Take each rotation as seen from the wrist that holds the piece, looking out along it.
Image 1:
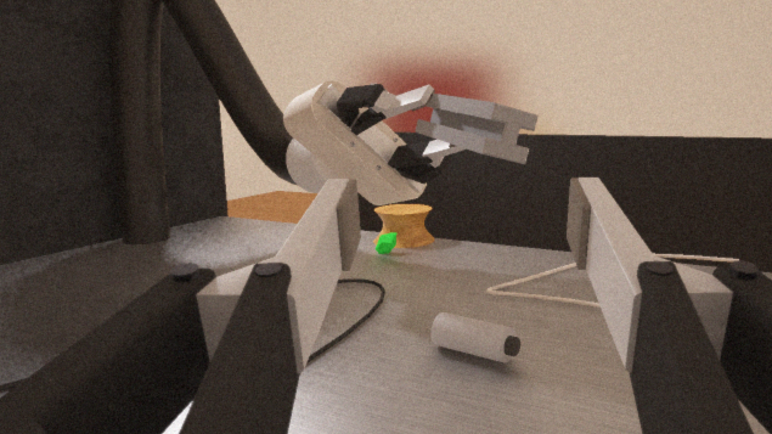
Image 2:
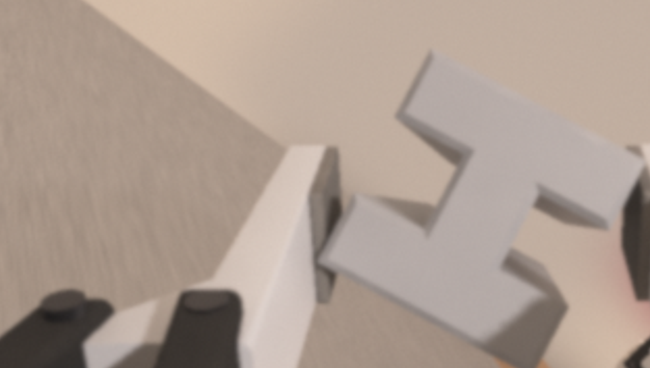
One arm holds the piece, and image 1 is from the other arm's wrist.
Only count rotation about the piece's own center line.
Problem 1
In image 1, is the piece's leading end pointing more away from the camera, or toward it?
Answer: Toward

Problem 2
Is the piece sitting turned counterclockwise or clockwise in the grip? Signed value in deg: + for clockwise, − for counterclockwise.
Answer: 28
